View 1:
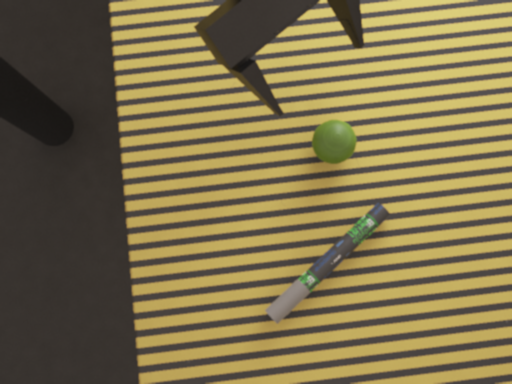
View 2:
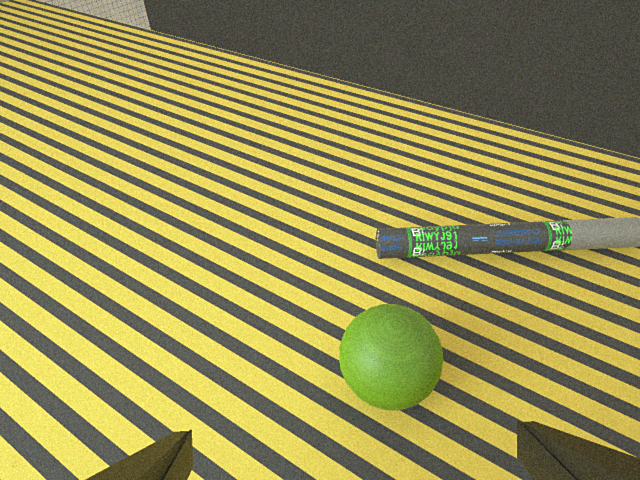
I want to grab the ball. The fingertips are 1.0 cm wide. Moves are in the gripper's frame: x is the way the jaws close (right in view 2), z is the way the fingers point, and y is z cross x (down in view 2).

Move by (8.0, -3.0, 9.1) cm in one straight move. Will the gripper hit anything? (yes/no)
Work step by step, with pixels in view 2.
Path of the gripper's tip: (355, 443) to (506, 278)
Height above the table: 5.0 cm to 1.4 cm
After 6.8 cm, a finger hits the ball at (342, 348).
Answer: yes

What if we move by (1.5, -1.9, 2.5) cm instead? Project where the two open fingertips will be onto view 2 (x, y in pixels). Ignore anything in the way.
(257, 350) and (528, 343)

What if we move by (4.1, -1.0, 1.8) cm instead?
(341, 381) and (622, 374)

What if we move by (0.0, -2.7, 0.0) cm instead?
(188, 351) and (517, 342)

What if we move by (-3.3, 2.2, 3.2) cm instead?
(124, 464) and (380, 456)

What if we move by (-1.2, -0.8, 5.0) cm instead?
(196, 360) and (427, 353)

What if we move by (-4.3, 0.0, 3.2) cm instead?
(90, 402) and (349, 395)
